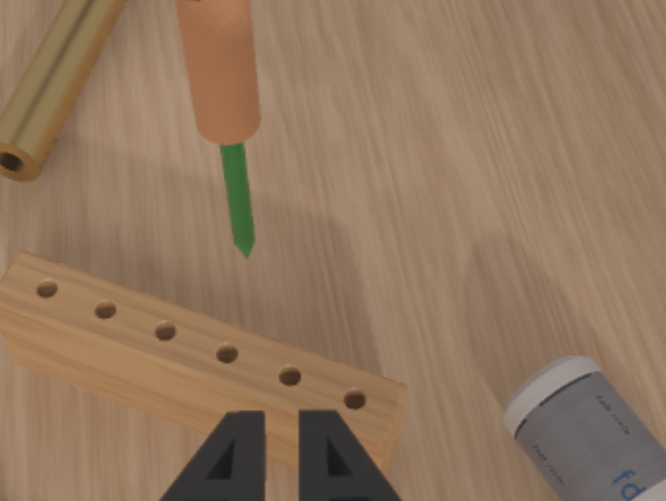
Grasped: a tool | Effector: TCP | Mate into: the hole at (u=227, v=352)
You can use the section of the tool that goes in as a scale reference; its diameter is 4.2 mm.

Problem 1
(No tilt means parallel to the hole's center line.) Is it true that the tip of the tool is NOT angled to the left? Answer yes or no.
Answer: yes
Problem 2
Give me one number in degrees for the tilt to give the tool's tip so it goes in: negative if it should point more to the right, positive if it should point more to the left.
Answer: +1.6°
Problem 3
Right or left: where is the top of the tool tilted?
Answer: left
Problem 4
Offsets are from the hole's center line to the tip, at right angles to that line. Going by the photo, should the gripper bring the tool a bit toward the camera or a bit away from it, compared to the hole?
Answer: A bit away from the camera, 2.7 mm.
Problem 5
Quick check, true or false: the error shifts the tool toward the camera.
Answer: True
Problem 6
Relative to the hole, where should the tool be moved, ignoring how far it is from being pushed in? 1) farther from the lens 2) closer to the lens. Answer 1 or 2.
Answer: 1
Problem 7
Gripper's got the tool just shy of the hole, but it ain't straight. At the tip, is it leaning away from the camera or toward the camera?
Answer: Away
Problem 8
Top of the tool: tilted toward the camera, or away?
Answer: Toward
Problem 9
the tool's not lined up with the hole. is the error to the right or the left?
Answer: to the right
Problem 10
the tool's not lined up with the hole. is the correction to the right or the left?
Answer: to the left
